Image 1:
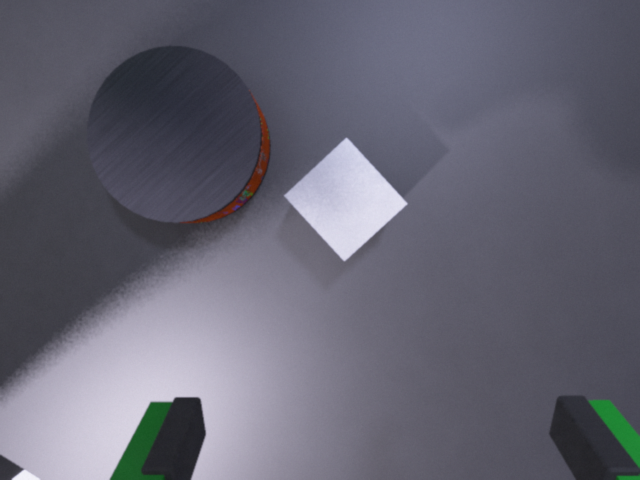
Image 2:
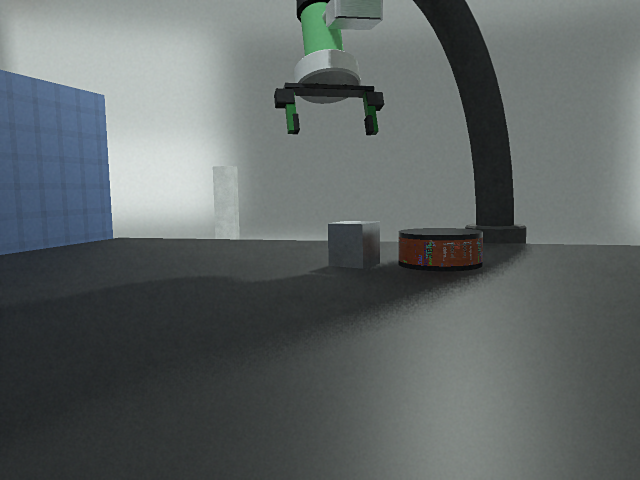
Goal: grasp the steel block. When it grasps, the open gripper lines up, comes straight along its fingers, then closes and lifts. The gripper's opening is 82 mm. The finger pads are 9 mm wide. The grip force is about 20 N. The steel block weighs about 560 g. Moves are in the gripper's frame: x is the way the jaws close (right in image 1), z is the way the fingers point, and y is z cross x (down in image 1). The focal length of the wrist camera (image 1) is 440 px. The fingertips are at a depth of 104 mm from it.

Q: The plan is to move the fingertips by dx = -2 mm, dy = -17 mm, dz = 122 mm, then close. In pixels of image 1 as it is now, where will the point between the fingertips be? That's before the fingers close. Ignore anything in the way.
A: [347, 198]

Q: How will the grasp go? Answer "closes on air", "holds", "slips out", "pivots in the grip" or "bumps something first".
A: holds

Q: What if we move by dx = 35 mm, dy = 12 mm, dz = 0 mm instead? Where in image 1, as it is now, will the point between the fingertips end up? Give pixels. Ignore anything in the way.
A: [520, 451]

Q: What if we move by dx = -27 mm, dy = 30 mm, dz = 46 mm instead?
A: [284, 385]
